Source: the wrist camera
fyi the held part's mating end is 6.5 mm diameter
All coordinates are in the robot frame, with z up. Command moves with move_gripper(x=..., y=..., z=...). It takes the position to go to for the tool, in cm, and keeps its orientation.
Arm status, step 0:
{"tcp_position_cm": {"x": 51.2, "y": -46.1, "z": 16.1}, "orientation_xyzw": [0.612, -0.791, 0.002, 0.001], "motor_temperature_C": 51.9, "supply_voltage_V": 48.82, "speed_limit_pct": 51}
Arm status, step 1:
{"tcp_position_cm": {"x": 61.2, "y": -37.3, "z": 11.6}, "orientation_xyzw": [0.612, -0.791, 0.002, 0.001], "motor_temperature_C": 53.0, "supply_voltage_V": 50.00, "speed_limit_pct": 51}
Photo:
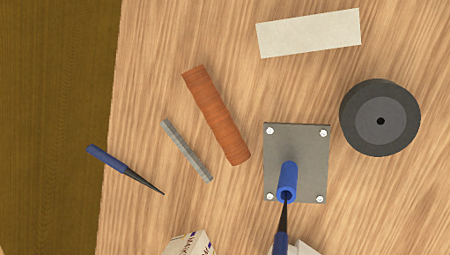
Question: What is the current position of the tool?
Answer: {"x": 61.2, "y": -37.3, "z": 11.6}

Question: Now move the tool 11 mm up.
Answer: move_gripper(x=61.2, y=-37.3, z=12.7)
